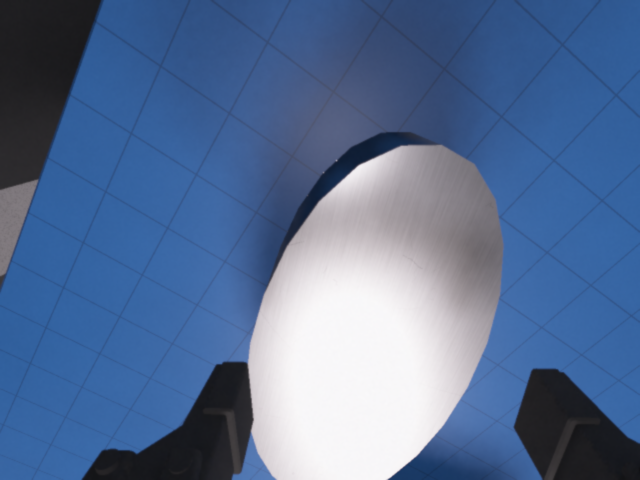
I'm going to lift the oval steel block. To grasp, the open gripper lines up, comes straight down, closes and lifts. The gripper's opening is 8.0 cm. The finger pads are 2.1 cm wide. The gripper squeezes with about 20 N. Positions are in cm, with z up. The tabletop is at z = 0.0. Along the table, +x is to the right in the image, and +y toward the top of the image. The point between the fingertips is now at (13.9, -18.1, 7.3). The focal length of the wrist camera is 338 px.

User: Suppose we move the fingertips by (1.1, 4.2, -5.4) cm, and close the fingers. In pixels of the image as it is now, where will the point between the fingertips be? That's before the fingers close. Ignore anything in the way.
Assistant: (399, 206)

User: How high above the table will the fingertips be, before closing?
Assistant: 2.0 cm

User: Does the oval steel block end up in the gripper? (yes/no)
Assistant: no
